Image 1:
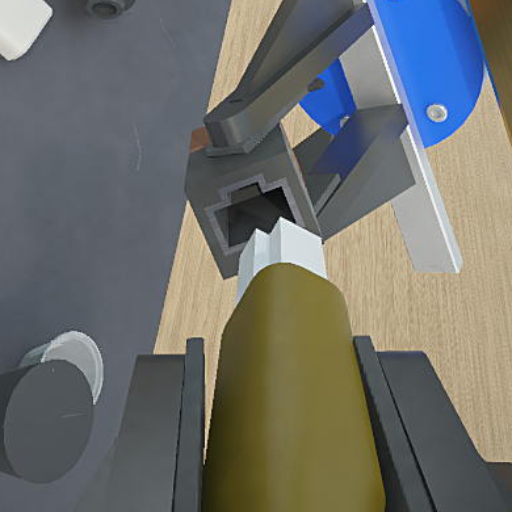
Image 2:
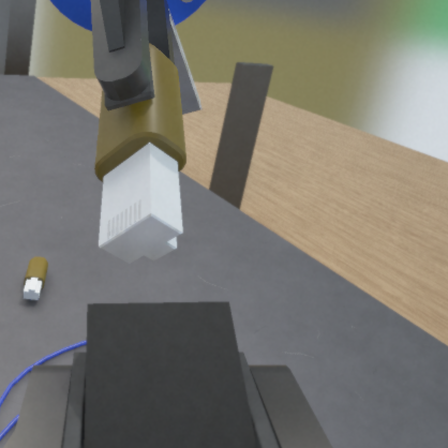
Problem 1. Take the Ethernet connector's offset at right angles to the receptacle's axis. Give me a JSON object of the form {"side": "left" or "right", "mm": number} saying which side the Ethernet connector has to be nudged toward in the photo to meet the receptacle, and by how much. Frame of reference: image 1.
{"side": "left", "mm": 3.1}
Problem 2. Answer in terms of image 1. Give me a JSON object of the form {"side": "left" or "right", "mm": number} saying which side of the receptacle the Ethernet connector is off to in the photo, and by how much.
{"side": "right", "mm": 3.1}
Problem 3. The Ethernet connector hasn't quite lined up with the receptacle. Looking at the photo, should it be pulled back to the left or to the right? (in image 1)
It should be pulled back to the left.
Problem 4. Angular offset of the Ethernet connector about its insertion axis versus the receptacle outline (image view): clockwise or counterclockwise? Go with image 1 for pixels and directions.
counterclockwise
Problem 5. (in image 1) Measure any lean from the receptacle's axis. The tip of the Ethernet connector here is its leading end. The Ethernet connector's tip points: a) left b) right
b
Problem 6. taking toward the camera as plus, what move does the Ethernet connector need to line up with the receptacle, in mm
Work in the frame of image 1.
+0.6 mm
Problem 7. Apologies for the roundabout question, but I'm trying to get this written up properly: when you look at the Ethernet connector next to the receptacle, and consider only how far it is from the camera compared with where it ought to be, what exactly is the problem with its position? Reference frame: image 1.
It's too far from the camera
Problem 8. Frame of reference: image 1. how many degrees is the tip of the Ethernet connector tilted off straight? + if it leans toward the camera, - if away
-2°
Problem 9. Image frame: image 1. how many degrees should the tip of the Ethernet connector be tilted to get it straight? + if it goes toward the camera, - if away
+2°
